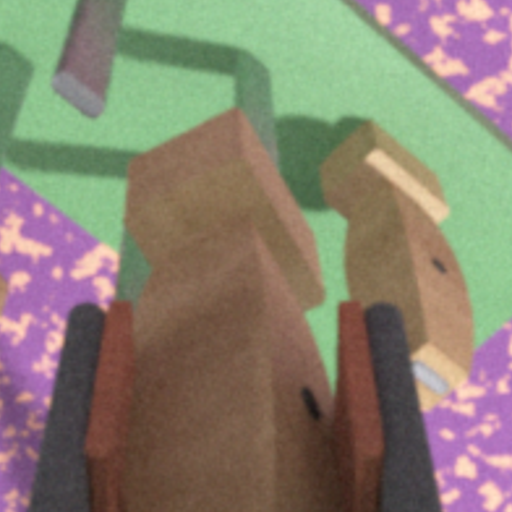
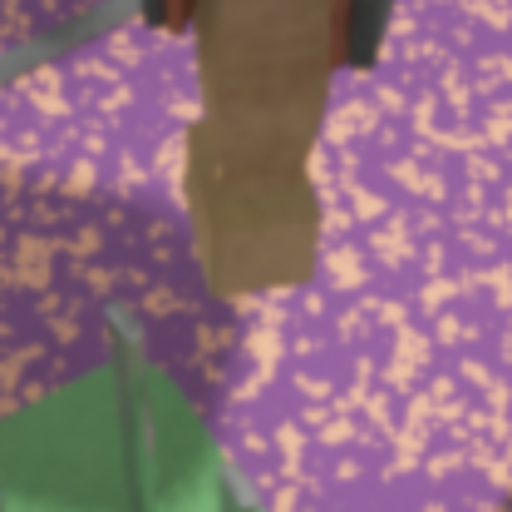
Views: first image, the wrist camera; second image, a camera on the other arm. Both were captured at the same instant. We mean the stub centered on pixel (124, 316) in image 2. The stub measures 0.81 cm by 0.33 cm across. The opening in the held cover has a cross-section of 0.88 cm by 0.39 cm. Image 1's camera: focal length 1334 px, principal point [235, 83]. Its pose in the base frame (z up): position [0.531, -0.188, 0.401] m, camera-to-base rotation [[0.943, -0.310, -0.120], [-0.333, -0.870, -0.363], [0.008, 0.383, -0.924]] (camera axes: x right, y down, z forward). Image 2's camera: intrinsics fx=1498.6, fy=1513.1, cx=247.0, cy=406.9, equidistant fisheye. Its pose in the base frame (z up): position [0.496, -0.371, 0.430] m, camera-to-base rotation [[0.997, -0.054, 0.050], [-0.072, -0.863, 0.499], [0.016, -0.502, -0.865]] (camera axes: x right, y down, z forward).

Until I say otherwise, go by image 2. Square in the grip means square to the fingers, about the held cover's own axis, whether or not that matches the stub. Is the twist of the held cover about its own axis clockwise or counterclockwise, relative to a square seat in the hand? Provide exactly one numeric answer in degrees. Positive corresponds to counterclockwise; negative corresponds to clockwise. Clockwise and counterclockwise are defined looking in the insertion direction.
28.3
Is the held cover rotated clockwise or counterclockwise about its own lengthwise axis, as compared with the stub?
Clockwise
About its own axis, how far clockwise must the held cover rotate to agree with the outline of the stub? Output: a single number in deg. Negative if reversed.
-19.4
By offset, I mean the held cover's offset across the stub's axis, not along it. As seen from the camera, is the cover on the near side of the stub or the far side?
near
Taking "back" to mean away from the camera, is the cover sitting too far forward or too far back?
too far forward
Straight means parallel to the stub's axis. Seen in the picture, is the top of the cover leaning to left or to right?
right
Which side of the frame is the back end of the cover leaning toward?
Right
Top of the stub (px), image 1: [77, 98]
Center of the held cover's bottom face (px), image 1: [222, 200]
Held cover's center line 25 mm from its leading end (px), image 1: [228, 318]
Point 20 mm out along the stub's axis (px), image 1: [60, 165]
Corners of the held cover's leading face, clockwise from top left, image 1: [125, 160], [238, 102], [318, 239], [208, 293]
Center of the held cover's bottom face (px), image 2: [247, 235]
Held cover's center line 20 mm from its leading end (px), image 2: [254, 135]
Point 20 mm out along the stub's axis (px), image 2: [117, 236]
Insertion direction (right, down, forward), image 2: [-0.02, 0.50, 0.86]
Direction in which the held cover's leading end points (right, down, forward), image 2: [-0.05, 0.52, 0.85]
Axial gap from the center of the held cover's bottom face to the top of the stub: 0.028 m
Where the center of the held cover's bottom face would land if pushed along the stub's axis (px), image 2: [244, 348]
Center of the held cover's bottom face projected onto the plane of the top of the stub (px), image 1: [223, 101]
